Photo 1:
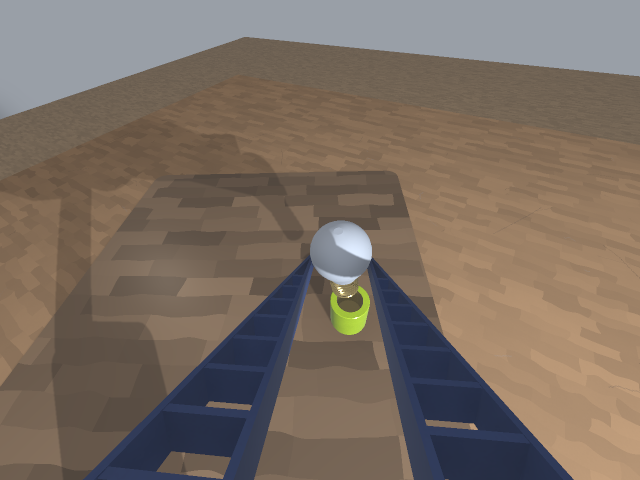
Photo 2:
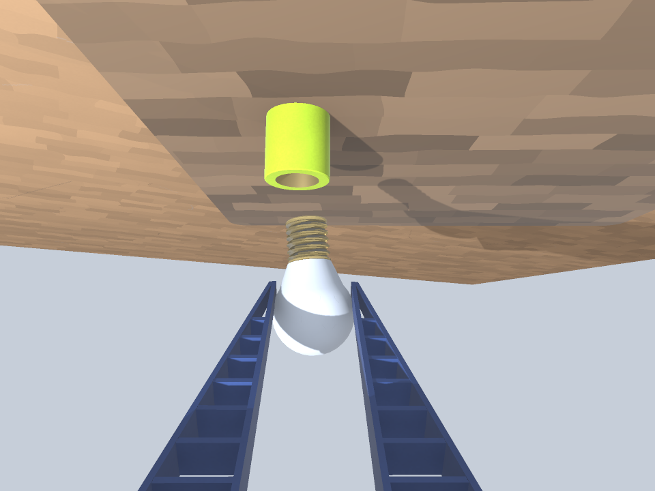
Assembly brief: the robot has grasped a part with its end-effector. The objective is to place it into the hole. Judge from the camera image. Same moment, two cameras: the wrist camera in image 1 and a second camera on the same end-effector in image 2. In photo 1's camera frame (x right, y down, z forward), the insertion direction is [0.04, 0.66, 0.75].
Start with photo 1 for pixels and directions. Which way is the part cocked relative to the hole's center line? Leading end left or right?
Right
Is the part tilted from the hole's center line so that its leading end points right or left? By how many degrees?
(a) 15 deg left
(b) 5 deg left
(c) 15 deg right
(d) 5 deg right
d
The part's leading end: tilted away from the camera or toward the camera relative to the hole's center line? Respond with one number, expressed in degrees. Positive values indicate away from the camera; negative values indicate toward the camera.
2
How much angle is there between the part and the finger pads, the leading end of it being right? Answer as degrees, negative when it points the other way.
5
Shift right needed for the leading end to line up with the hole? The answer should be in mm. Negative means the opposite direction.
3.8
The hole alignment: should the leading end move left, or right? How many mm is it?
3.8 mm right
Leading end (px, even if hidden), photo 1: [344, 286]
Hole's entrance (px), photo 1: [349, 299]
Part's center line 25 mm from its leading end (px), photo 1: [342, 263]
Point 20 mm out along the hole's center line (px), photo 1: [351, 284]
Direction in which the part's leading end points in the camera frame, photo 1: [0.13, 0.63, 0.76]
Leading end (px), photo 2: [306, 221]
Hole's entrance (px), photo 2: [297, 180]
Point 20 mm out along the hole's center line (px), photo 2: [296, 229]
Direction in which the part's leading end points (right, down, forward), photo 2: [-0.08, -0.97, 0.22]
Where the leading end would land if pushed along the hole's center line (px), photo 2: [306, 180]
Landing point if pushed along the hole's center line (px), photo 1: [344, 299]
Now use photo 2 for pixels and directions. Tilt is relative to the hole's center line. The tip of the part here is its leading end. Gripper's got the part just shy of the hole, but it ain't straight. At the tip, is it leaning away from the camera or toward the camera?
Away
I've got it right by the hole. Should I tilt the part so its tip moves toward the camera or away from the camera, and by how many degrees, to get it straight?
Tip toward the camera, 2°
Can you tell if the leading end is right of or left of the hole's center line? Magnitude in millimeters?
3.8 mm right
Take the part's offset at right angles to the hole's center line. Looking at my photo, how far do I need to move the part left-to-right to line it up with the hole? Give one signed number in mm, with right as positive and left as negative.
-3.8 mm
